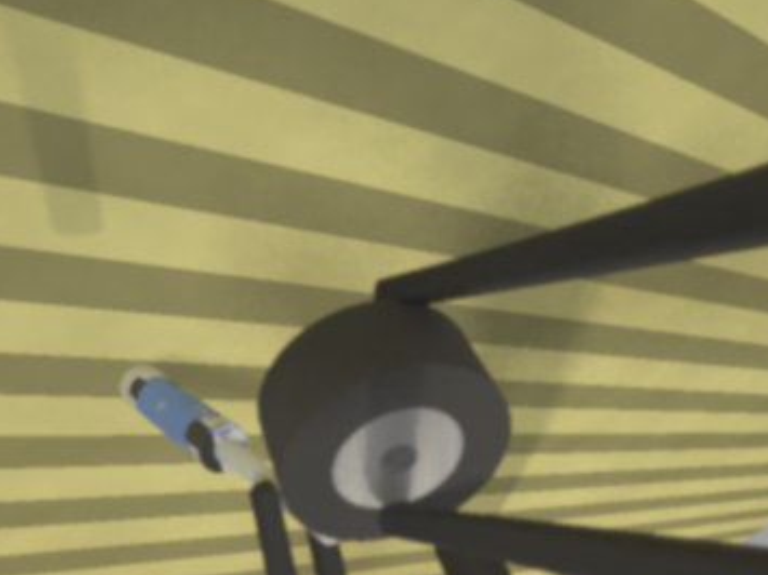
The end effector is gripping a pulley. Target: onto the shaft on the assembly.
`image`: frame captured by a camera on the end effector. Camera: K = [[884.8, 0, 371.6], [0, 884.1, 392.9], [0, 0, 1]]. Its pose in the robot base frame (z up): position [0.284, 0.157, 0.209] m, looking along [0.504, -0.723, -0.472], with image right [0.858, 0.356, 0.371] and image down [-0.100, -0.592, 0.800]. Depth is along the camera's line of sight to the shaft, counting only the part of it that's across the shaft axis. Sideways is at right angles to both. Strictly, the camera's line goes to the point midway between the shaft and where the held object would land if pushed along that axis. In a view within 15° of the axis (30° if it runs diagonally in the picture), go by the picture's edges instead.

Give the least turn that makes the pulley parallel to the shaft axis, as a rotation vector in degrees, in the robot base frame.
[-26, 8, -6]
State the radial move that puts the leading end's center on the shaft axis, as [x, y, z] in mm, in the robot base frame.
[1.5, -26.0, 21.9]
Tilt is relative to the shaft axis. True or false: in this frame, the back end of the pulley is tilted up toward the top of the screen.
False
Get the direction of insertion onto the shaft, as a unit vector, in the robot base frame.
[0.00, -0.64, -0.76]
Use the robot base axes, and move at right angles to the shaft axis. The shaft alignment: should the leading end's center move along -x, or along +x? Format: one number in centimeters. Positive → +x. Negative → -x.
0.15
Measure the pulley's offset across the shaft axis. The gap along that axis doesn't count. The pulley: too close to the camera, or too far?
Too close
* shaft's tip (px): (335, 531)
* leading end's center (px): (366, 389)
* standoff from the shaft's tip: 1.35 cm
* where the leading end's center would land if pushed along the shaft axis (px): (332, 374)
